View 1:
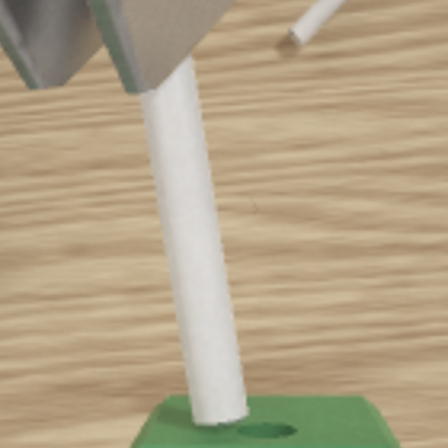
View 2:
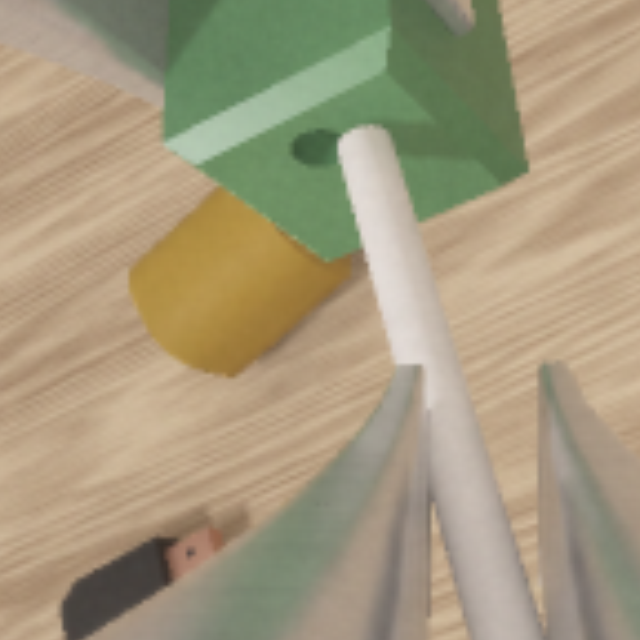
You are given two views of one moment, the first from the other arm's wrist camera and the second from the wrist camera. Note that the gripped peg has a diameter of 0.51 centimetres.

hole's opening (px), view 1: x=266, y=430
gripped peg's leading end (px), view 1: x=222, y=422
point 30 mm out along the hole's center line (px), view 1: x=266, y=82
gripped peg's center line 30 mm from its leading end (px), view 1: x=167, y=86
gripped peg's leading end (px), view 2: x=363, y=141
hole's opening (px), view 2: x=320, y=148
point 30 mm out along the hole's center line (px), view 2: x=333, y=448
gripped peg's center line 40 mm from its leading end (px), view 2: x=482, y=550
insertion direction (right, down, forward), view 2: [-0.11, -0.81, 0.58]
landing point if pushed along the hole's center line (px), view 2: x=363, y=137
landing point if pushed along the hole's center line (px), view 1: x=222, y=427
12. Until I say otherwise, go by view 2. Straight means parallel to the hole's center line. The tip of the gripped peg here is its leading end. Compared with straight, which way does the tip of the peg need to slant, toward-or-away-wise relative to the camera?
Toward the camera
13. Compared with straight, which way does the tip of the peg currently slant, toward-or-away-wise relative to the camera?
Away from the camera
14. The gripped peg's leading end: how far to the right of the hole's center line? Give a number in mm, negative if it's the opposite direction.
4.0
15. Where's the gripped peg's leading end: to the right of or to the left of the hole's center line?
right
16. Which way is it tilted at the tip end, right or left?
left
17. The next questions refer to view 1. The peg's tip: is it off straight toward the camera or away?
Toward, by 4°.
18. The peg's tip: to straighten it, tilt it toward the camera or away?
Away, by 4°.
